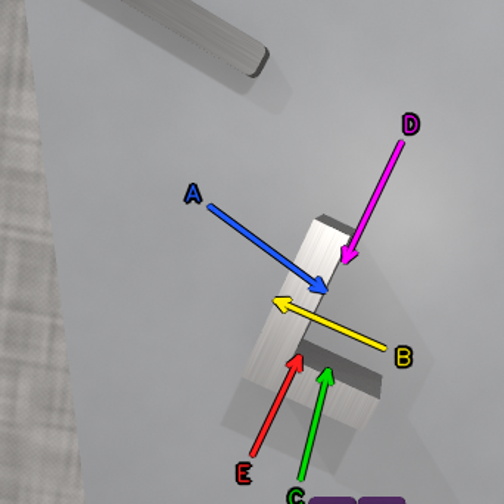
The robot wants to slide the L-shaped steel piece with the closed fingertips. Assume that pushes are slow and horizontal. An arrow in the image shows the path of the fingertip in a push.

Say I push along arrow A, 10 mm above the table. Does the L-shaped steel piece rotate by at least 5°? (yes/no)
yes
